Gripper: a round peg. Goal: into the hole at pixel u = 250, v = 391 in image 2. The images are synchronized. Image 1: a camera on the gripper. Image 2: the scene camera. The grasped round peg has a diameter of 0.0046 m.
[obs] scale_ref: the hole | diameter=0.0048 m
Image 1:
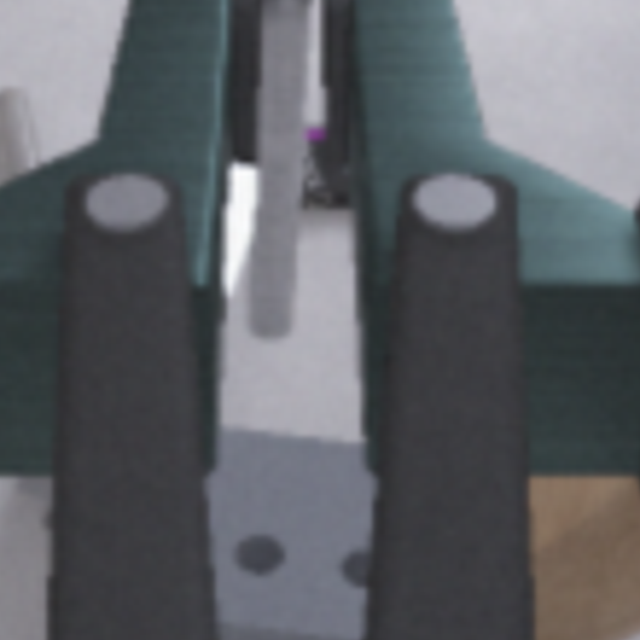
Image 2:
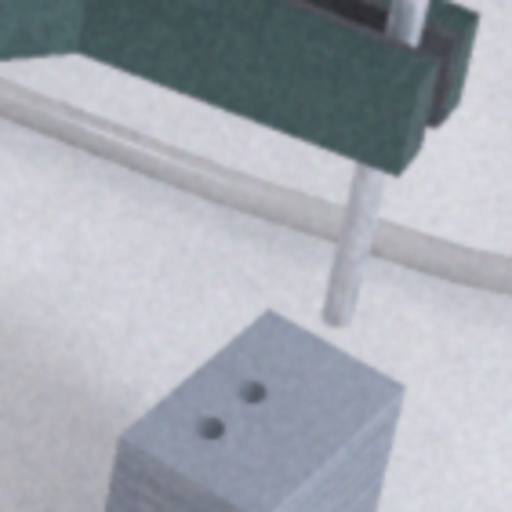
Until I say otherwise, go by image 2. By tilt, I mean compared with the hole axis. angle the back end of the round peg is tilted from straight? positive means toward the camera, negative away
+1.7°

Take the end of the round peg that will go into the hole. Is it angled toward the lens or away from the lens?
Away from the lens

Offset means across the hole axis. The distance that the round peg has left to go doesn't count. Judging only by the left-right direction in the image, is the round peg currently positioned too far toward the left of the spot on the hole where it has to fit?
No

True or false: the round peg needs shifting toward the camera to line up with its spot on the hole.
False
